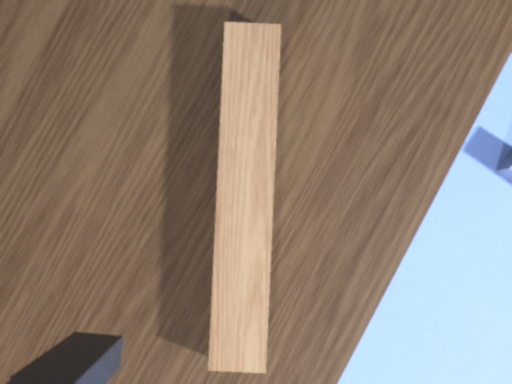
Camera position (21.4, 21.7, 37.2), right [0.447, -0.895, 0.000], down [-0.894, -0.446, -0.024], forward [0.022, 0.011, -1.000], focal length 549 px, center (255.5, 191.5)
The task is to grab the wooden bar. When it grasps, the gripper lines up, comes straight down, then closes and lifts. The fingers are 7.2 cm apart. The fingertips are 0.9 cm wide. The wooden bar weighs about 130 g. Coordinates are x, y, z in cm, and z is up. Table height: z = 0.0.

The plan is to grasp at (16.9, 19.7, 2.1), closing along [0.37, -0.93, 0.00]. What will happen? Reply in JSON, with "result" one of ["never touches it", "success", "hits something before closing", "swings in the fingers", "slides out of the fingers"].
{"result": "success"}
